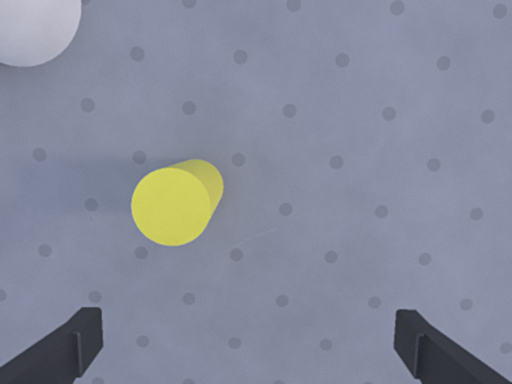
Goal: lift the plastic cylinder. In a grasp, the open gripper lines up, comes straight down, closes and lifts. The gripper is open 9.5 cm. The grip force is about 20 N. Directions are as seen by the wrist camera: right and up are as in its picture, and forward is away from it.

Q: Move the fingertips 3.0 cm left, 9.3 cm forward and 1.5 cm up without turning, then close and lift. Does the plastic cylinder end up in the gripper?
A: No

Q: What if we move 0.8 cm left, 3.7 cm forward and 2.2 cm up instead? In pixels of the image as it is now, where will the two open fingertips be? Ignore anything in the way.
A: [120, 243] and [341, 245]

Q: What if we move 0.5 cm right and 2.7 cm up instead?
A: [117, 243] and [408, 246]
